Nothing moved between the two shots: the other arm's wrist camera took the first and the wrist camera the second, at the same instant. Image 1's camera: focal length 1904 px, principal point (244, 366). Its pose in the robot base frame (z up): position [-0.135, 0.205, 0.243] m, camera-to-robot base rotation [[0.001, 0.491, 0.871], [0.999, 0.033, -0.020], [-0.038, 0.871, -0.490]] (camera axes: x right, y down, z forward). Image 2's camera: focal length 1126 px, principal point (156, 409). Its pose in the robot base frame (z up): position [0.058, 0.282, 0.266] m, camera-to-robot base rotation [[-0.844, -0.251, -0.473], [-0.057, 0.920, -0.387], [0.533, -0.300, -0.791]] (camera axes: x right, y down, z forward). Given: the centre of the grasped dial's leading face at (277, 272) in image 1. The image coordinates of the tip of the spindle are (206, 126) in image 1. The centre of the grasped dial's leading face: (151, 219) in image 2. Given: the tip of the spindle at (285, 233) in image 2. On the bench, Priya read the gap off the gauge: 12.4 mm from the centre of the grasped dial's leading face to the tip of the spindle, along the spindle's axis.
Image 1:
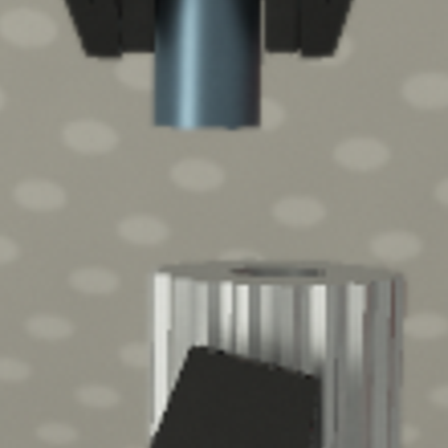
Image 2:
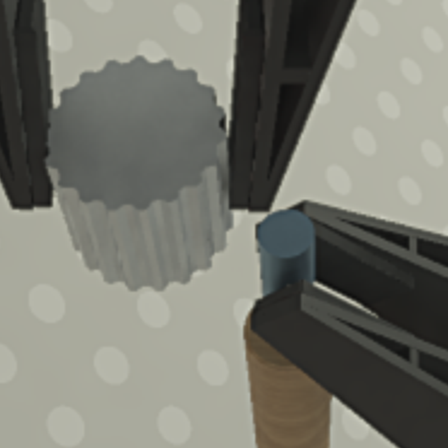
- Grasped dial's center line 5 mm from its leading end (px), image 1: (276, 332)
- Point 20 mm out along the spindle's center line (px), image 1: (199, 399)
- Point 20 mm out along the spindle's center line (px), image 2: (282, 144)
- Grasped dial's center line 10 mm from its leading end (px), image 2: (142, 174)
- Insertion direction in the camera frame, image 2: [0.12, 0.39, 0.91]
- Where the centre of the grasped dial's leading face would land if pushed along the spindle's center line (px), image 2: (162, 268)
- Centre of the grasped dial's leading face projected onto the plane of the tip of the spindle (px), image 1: (282, 118)
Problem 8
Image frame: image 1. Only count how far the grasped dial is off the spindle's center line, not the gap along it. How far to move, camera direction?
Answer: 16.5 mm toward the camera.
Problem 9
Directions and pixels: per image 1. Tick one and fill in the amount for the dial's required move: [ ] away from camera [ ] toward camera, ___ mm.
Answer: Toward camera, 16.5 mm
